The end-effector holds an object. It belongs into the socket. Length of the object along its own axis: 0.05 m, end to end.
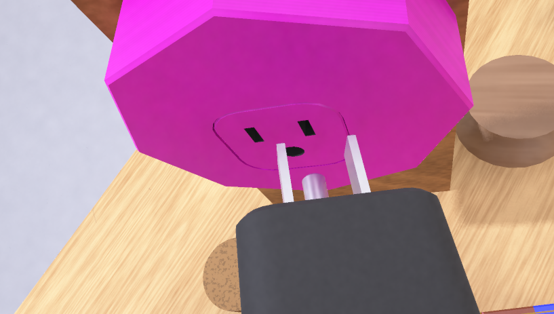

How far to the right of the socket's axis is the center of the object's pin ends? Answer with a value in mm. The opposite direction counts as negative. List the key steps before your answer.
Tip at (314, 162), socket at (286, 141)
Gap along the axis ≈ 13.1 mm
Pushed straight in, it lands at (313, 104)
Its miss has a component of 26.5 px right
Scale that way ≈ 4.46 px/mm
Offset = 26.5 / 4.46 = 5.9 mm
Answer: 5.9

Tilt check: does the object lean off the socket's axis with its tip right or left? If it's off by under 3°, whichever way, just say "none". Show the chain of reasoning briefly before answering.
Tip at (314, 162)
20 mm back along its center line: (333, 262)
If it were straight, that would be at (315, 267)
The difference has a component of 17.0 px right
At about 5.86 px/mm, that's 17.0 / 5.86 = 2.9 mm
Its rear end leans asin(2.9 / 20) = 8° that way, so its tip points left
Answer: left

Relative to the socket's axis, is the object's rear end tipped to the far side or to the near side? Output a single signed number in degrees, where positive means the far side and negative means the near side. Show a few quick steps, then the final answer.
If it were straight, the object would be seen about 66° from end-on
It's seen about 59° from end-on
Its rear end leans 66 - 59 = 7° to the near side, so its tip points to the far side
Answer: -7

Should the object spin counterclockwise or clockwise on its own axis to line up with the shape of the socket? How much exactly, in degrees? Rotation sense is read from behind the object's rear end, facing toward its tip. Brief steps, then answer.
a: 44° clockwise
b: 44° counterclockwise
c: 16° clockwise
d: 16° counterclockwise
Across its tip, its midline runs from (277, 166) to (350, 158)
Matched to the socket, that would run from (279, 171) to (349, 152)
So it's rolled about 16° clockwise
Answer: d

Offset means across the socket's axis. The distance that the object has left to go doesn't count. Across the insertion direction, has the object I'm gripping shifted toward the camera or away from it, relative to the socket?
It has shifted toward the camera.

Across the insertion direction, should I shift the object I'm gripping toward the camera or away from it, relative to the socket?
I should shift it away from the camera.
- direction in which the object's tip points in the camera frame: [-0.13, -0.82, 0.55]
